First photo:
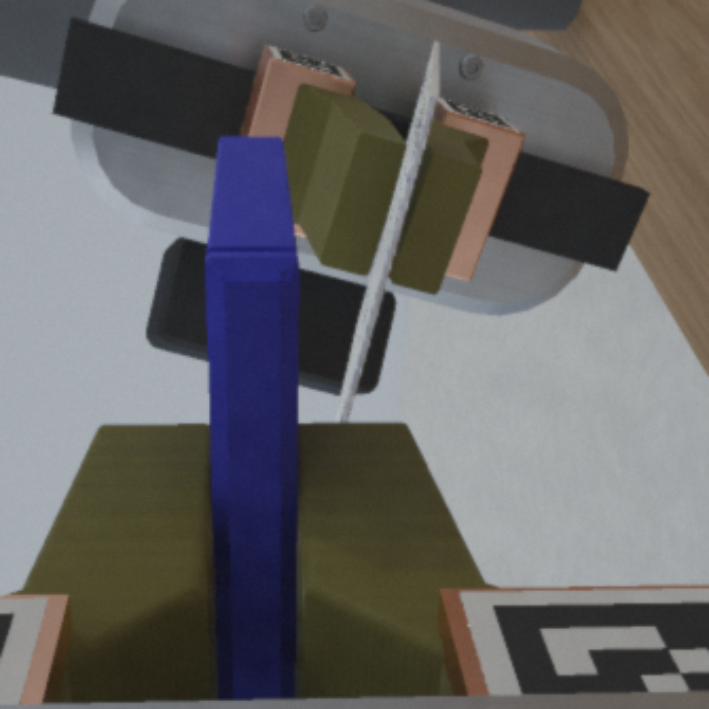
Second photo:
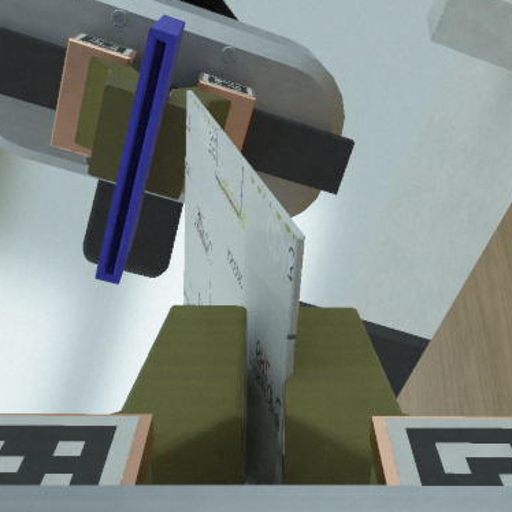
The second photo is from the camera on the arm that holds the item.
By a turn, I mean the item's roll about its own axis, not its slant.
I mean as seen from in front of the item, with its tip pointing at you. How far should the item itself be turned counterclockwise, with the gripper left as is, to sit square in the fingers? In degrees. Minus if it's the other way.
-3

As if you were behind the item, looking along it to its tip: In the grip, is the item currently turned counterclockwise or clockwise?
Clockwise

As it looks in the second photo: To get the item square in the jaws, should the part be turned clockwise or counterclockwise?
Counterclockwise

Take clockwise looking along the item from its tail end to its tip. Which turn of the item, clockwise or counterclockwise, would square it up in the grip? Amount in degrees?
Counterclockwise, 3°
